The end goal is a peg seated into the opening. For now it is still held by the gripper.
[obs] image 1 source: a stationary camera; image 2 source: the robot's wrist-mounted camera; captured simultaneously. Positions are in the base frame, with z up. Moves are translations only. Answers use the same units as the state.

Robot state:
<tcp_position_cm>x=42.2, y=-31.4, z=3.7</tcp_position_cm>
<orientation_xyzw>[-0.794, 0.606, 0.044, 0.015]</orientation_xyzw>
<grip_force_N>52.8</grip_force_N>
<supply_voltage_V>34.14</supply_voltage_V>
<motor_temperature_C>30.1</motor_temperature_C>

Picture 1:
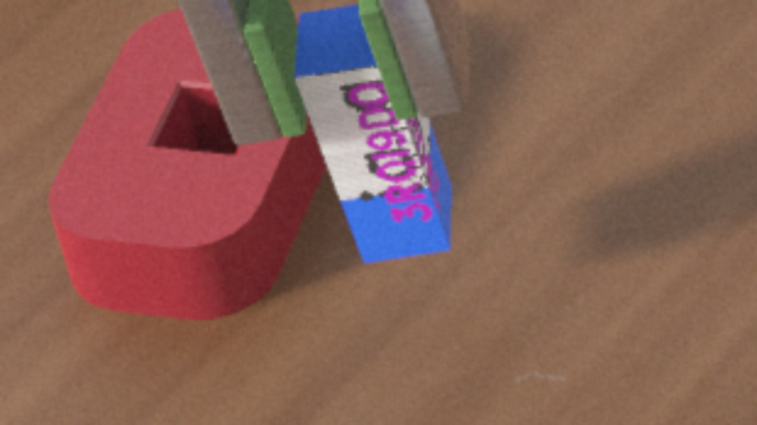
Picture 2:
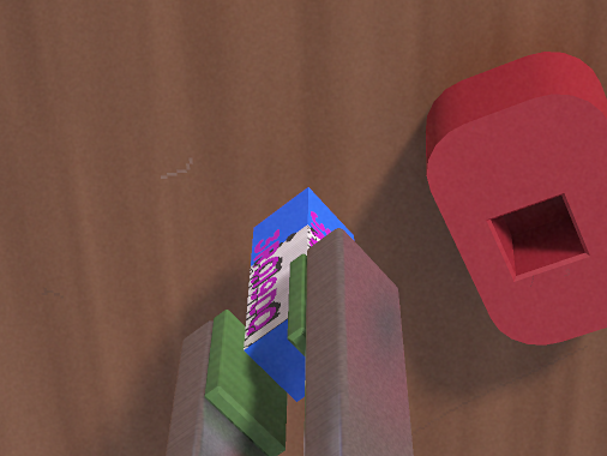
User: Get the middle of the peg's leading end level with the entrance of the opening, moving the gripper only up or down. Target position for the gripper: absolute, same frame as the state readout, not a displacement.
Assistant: x=42.2, y=-31.4, z=3.6
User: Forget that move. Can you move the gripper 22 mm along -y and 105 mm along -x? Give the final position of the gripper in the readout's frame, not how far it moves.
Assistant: x=31.7, y=-33.6, z=3.7
